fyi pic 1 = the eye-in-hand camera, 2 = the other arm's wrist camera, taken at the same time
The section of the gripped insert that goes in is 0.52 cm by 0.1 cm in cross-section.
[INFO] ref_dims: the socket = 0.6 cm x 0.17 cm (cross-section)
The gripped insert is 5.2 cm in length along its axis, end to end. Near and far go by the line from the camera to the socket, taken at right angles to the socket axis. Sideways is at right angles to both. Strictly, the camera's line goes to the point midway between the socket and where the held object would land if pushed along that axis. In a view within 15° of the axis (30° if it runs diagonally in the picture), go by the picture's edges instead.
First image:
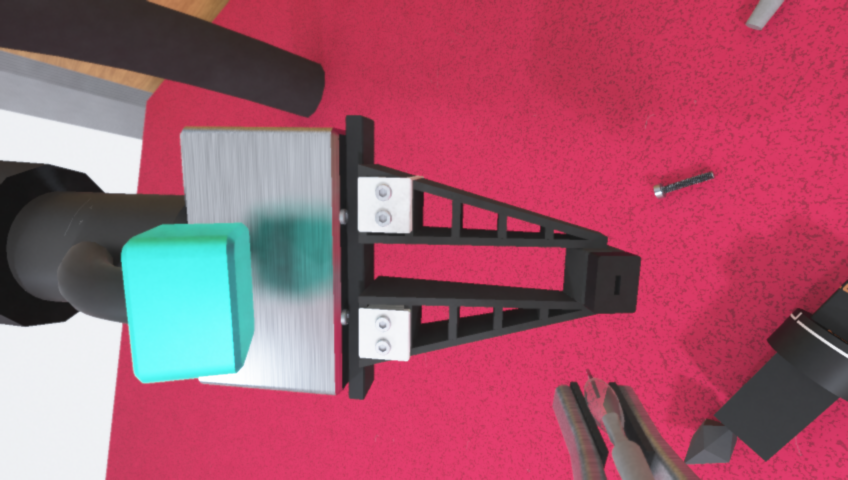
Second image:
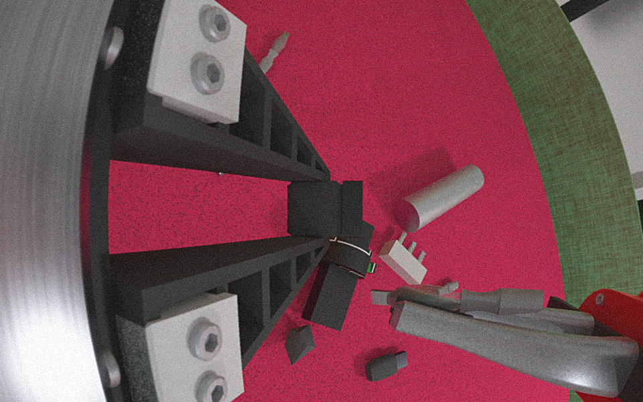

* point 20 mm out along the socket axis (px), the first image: (660, 306)
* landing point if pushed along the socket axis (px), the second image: (360, 296)
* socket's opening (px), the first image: (617, 285)
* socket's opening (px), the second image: (362, 209)
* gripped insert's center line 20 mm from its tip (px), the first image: (606, 412)
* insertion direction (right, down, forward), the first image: [-0.12, -0.17, 0.98]

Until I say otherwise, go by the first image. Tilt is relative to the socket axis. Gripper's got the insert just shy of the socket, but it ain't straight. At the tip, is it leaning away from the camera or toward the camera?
Away

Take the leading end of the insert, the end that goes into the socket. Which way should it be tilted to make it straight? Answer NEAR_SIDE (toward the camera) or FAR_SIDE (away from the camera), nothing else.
NEAR_SIDE

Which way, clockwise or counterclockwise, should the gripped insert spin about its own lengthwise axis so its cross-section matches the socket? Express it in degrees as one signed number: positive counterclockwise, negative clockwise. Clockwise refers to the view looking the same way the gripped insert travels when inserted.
-23

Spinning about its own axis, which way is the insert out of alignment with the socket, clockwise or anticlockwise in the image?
It's out anticlockwise.
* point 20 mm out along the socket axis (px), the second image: (423, 209)

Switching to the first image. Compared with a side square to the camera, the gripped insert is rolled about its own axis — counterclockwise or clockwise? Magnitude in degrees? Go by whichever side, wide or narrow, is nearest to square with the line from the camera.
clockwise, 5°

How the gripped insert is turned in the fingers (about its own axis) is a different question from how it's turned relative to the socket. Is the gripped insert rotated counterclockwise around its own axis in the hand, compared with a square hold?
yes
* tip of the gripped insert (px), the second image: (371, 296)
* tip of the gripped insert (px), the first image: (589, 376)
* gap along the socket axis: 3.3 mm
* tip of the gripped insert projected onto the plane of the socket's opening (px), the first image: (584, 371)
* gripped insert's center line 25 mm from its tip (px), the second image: (453, 301)
